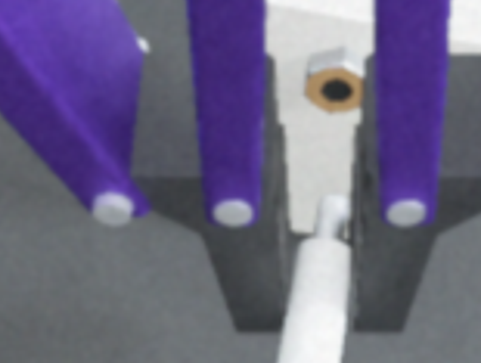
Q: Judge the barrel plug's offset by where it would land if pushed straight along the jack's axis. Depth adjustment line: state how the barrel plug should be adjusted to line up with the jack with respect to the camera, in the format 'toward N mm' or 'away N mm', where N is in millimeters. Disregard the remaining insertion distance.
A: toward 10.0 mm
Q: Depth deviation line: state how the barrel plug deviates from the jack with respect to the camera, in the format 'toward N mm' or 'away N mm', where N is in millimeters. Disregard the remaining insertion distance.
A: away 10.0 mm
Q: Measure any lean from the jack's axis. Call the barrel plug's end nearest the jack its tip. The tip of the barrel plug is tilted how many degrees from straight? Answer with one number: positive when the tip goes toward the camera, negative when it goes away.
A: +5°
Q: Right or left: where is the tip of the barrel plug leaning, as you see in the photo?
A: right
